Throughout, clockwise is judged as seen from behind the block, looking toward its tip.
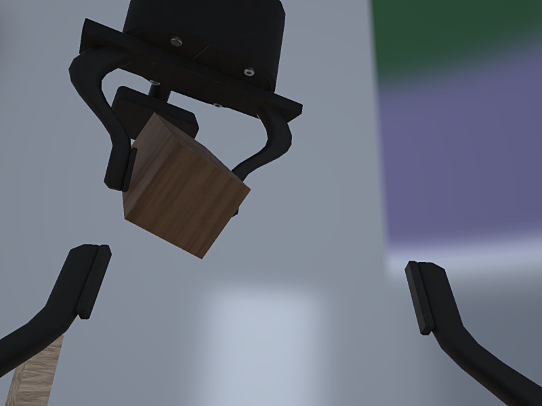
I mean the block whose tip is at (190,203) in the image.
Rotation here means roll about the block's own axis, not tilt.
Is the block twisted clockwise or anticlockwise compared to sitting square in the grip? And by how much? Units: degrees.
17° anticlockwise
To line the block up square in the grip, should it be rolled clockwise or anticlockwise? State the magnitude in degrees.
17° clockwise
